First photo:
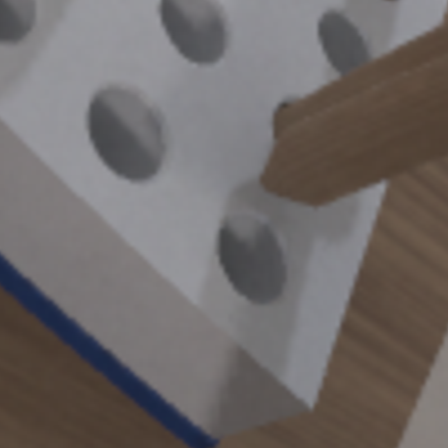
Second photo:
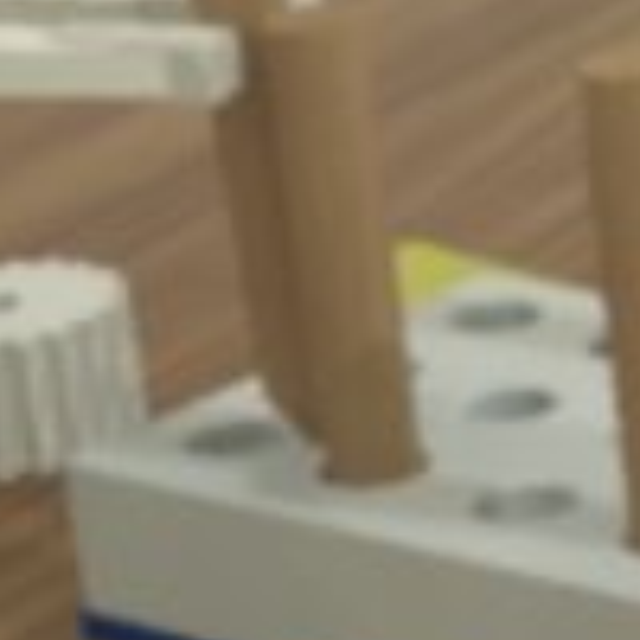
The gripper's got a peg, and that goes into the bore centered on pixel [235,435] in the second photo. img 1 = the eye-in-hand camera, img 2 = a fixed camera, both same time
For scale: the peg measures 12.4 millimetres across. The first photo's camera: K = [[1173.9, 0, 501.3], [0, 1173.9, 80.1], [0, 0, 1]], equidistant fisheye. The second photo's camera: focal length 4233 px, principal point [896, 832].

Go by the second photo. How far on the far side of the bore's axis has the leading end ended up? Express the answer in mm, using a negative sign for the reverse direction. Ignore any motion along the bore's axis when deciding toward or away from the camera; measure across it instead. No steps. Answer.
-7.0
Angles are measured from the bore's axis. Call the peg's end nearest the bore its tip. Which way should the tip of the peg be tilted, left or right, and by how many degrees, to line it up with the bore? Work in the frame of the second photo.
Left, 2 degrees
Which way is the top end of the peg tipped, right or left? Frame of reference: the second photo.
It's tipped left.
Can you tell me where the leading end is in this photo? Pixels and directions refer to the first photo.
[268, 182]
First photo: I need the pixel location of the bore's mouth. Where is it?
[256, 257]
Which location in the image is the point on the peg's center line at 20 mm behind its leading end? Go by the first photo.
[374, 136]
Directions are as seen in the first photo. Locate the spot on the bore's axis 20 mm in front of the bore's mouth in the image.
[361, 210]
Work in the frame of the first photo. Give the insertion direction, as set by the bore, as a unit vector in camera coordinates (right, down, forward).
[-0.80, 0.39, 0.45]
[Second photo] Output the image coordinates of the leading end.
[319, 440]
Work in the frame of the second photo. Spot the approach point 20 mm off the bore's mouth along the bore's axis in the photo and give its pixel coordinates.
[212, 291]
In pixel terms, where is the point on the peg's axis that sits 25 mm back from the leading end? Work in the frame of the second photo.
[287, 260]
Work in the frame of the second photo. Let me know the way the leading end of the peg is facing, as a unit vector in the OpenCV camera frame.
[0.10, 0.87, 0.48]
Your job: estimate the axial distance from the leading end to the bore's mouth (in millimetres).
0.2
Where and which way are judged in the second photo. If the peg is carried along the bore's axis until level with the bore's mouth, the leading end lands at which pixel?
[320, 442]
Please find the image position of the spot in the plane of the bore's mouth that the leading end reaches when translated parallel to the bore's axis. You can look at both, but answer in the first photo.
[267, 182]
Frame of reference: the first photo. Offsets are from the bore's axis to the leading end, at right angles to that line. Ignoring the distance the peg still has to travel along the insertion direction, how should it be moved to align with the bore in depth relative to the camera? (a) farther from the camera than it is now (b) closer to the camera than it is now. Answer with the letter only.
b
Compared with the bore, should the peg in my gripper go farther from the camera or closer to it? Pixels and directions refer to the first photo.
It should go closer to the camera.
